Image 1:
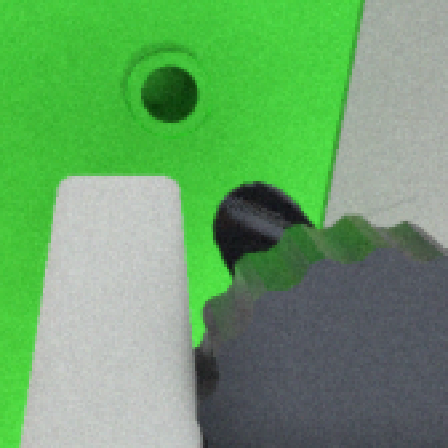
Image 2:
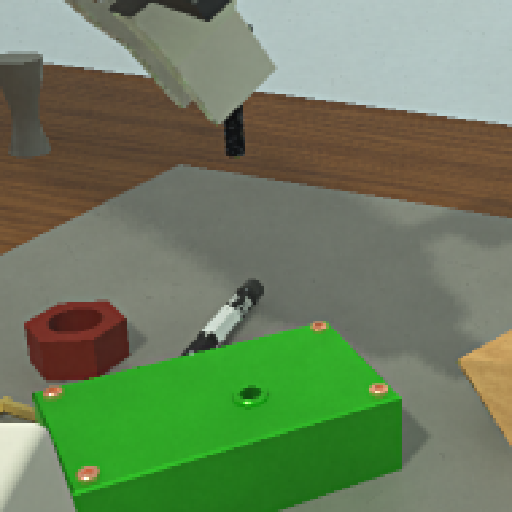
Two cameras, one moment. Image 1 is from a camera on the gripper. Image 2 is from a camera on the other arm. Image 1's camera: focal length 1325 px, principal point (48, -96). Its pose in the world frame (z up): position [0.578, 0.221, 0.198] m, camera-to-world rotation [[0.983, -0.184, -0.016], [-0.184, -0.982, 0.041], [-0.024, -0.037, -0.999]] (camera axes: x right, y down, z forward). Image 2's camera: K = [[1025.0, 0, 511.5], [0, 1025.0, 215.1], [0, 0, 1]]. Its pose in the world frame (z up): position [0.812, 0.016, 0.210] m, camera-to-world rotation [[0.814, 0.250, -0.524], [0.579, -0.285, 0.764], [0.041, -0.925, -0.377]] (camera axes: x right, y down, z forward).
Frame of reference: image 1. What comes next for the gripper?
It's lined up and straight, so push it straight in.
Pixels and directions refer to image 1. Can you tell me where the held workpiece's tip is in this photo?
(257, 226)
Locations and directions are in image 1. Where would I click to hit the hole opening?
(170, 94)
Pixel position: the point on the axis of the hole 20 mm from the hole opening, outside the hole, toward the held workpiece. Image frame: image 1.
(182, 113)
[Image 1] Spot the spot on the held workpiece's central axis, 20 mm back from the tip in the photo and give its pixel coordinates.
(311, 313)
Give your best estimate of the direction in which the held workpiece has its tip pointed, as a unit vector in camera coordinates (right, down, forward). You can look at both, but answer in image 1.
[0.02, 0.03, 1.00]
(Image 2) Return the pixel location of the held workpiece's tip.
(235, 154)
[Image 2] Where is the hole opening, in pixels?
(250, 392)
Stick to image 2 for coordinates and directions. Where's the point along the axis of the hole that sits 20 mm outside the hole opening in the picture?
(247, 337)
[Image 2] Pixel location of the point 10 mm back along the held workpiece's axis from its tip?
(233, 121)
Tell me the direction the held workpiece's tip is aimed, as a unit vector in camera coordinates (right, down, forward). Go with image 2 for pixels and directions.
[-0.03, 0.92, 0.38]
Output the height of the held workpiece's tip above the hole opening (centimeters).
8.04
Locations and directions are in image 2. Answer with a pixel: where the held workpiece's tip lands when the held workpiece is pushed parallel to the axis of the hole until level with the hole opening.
(250, 393)
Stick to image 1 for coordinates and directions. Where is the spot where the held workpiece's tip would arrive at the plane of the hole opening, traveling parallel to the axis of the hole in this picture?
(171, 94)
